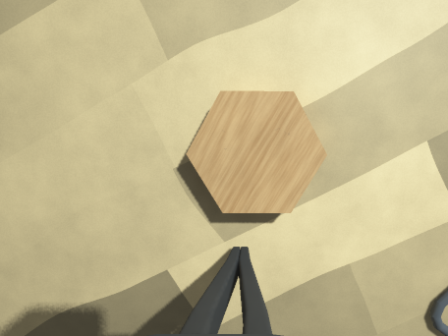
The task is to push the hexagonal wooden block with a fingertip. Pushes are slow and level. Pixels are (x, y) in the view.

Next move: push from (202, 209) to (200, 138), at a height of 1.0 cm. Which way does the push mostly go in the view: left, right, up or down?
up

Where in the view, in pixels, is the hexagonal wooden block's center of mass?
(257, 153)

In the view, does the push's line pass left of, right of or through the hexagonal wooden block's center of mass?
Left of it

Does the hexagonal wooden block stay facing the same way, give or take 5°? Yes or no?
No
